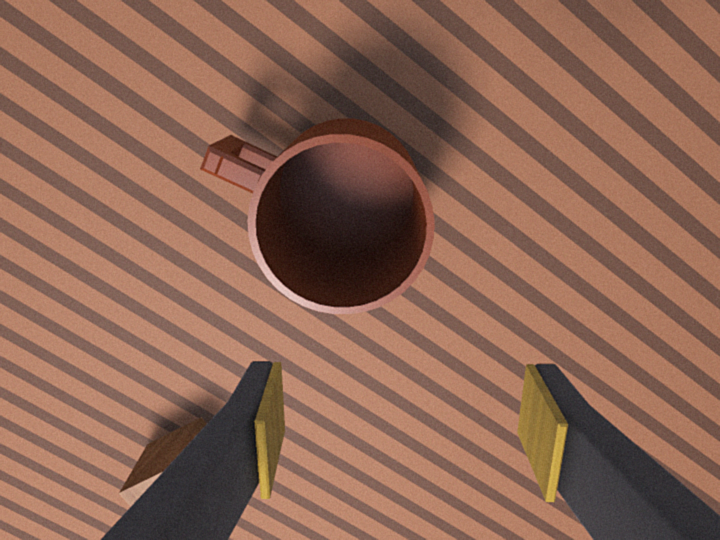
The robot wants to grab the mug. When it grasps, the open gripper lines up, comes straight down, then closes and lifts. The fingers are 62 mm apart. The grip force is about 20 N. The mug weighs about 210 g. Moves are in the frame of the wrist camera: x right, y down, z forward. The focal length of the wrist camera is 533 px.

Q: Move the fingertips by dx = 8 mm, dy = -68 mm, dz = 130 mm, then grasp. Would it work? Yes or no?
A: Yes

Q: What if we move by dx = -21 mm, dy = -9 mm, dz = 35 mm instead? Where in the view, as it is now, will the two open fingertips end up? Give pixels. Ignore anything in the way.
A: (236, 344) and (425, 345)

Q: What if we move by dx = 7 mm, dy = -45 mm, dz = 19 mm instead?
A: (315, 229) and (524, 230)
